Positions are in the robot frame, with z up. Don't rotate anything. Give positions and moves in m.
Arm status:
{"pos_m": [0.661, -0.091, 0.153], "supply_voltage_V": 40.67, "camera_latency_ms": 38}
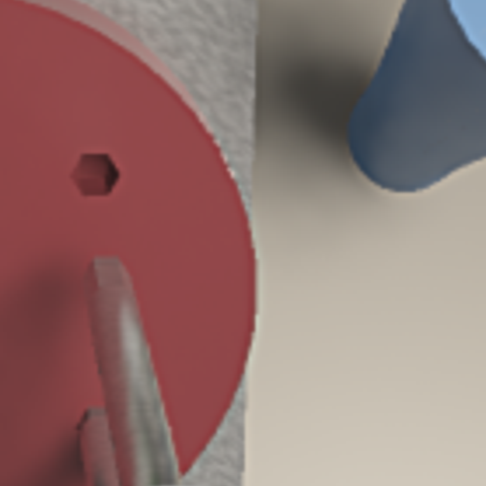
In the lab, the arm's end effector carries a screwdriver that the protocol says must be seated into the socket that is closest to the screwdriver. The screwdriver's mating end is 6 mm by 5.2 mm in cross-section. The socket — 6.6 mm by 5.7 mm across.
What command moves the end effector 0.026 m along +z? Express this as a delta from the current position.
[0.000, 0.000, 0.026]
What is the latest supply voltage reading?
40.67 V
